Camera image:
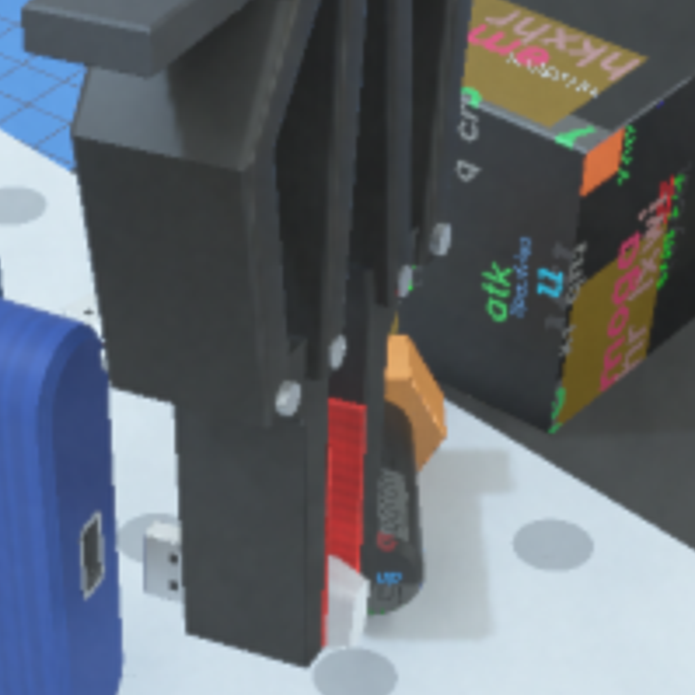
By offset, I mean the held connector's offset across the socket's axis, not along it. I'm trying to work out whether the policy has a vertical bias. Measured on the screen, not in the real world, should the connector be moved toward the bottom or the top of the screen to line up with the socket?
Bottom
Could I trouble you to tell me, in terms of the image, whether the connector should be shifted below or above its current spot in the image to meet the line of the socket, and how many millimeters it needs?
Below, 2.7 mm
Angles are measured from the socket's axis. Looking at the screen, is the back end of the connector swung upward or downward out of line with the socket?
upward
